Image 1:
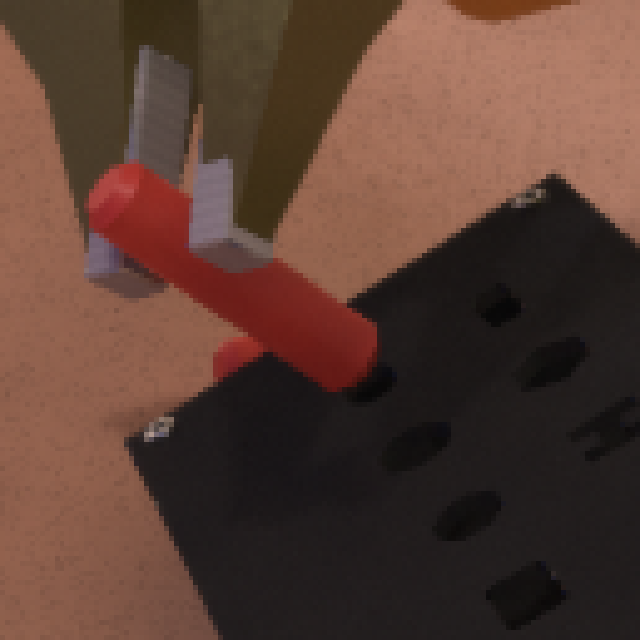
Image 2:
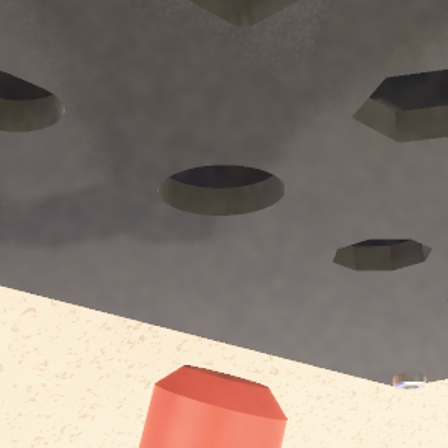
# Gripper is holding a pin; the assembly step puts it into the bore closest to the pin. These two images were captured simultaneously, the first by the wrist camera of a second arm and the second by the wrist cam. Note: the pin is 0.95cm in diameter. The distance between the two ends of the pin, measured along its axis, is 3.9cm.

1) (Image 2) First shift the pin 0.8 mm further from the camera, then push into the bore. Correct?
No. That move goes the wrong way. Tilt the pin's back end 14.8° to the right and 16.1° nearer to the camera, pivoting on its tip. Move the pin 0.8 mm nearer to the camera. Then slide it straight in.
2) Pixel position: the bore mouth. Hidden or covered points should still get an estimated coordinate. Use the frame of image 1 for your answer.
[415, 446]
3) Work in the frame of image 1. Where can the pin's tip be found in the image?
[360, 364]
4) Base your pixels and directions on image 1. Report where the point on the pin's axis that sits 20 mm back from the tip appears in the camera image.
[233, 276]
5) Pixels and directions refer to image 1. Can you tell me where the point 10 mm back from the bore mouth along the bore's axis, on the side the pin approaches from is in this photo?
[377, 383]
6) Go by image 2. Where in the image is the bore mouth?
[221, 191]
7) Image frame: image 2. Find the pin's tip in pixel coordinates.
[226, 376]
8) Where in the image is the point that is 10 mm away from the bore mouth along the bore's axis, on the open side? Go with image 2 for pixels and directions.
[224, 321]
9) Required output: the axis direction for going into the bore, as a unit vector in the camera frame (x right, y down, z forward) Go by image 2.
[0.00, -0.87, 0.50]
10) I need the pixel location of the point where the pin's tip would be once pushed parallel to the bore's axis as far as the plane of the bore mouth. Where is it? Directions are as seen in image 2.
[222, 195]
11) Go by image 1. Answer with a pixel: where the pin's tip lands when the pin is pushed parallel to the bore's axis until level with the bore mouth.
[413, 450]
